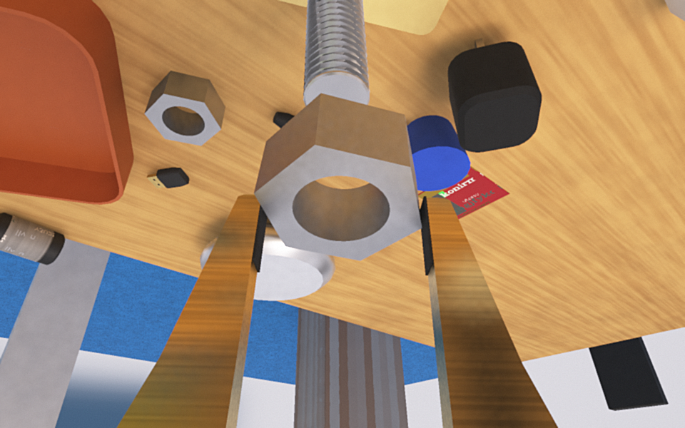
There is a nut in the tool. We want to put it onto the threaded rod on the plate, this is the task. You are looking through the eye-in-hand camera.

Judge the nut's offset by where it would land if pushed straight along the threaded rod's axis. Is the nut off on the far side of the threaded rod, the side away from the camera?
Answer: No

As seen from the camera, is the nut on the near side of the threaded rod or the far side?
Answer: near

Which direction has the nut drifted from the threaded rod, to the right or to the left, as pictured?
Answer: It has drifted to the right.

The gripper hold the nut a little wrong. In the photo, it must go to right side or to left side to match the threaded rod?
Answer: Left side

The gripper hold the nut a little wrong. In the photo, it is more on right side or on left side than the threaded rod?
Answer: Right side

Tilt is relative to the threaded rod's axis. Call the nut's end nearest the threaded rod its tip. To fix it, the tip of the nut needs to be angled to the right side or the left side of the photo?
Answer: It needs to be angled to the left side.

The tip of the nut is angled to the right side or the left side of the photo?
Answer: It is angled to the right side.

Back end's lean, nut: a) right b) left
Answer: b

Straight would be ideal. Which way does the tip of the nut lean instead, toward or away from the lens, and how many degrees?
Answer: Away from the lens, 8°

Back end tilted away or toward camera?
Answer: toward

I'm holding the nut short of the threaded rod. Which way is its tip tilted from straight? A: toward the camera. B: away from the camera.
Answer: B
